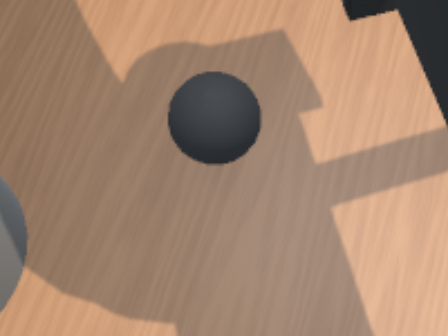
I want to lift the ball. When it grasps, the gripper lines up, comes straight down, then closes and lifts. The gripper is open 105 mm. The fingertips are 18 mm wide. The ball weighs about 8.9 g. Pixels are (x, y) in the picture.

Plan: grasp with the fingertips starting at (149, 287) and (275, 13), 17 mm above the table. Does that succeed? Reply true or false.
true
